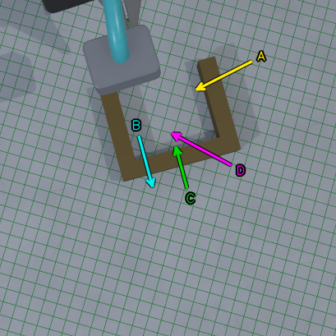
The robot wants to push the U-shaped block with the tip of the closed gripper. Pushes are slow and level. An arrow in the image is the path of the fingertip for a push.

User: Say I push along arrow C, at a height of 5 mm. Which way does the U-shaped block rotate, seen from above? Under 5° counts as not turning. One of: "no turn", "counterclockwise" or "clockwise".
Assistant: no turn
